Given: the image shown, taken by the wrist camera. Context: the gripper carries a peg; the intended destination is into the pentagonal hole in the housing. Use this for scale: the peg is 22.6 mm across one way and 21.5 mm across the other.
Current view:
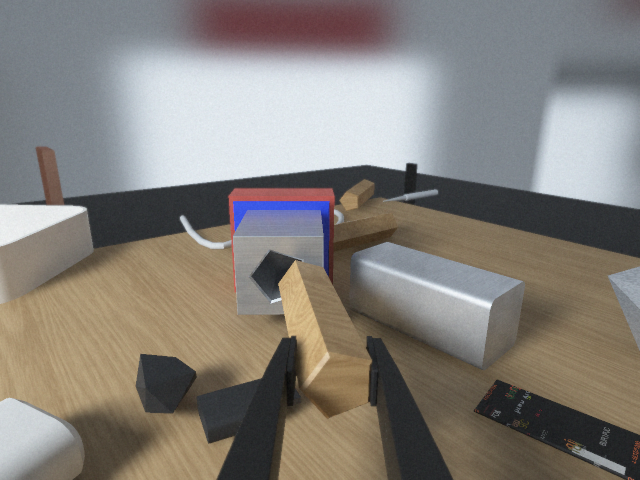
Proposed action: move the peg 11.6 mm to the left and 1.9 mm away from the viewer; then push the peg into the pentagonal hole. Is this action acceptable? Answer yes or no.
No. Swing the peg's tail end 8° to the left and 3° away from the viewer, pivoting on its tip. Then make that move, and slide it straight in.
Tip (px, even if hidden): [303, 281]
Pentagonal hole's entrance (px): [279, 276]
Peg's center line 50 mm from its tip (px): [320, 329]
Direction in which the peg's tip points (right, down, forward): [-0.18, -0.27, 0.94]
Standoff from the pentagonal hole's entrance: 7.4 mm
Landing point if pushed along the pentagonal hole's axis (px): [303, 275]
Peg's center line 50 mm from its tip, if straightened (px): [301, 334]
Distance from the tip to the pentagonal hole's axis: 11.8 mm
